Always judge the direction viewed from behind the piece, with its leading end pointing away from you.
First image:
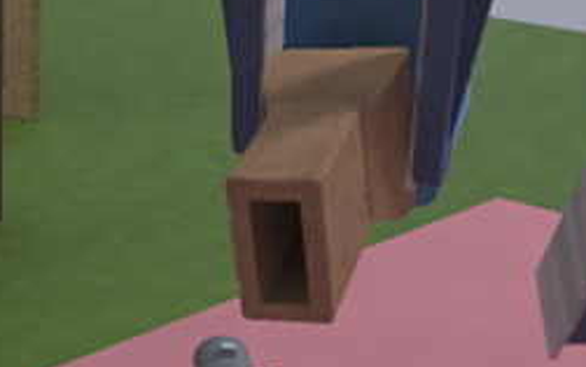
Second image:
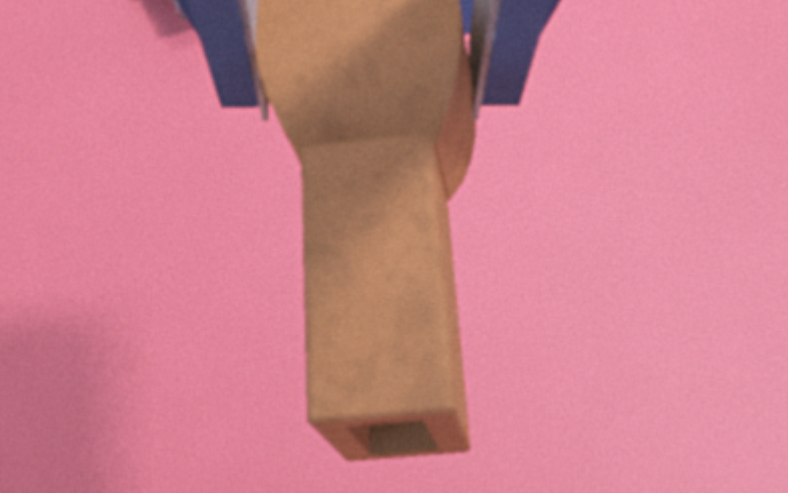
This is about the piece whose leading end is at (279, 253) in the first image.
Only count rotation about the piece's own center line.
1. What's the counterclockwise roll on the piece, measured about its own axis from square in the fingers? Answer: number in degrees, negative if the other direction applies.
-8
